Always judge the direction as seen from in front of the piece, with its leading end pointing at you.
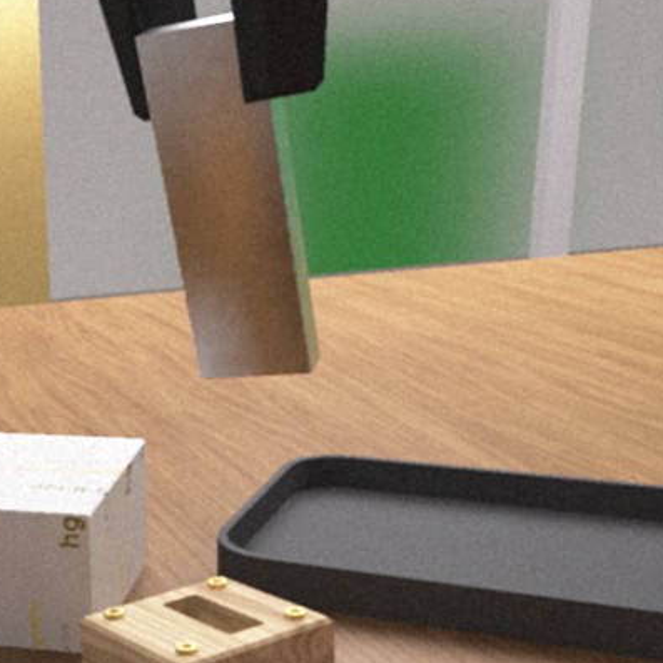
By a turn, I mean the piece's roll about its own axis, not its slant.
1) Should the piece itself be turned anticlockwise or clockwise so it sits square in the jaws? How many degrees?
27° anticlockwise
